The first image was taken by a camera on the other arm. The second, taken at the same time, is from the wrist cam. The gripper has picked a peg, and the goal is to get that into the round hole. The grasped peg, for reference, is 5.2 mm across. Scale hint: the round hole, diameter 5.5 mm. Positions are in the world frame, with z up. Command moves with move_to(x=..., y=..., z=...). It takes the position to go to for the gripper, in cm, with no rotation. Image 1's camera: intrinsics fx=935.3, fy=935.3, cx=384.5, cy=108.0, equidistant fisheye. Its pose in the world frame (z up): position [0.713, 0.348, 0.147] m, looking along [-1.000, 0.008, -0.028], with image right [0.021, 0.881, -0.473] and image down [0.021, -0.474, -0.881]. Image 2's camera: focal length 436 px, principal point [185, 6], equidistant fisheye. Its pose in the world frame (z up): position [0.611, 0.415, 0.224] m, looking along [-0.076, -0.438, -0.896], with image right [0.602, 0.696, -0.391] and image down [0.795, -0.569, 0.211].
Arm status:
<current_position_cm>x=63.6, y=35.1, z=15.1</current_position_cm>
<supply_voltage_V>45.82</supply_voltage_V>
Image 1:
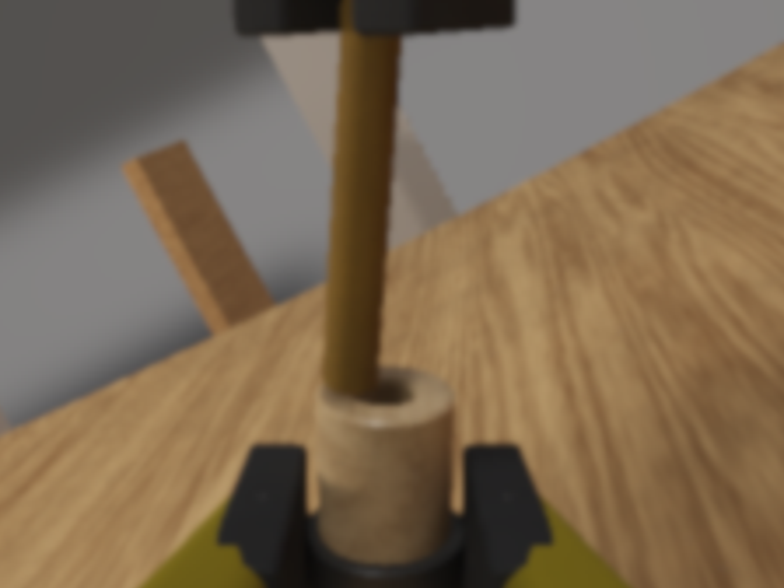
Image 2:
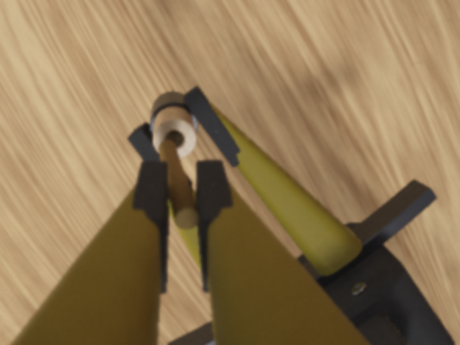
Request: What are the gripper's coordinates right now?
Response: x=63.6, y=35.1, z=15.1
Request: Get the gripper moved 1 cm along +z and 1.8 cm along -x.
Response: move_to(x=61.8, y=35.1, z=16.1)
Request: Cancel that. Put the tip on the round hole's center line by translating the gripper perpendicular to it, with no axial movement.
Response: move_to(x=63.6, y=35.4, z=15.0)
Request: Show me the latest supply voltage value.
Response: 45.82 V
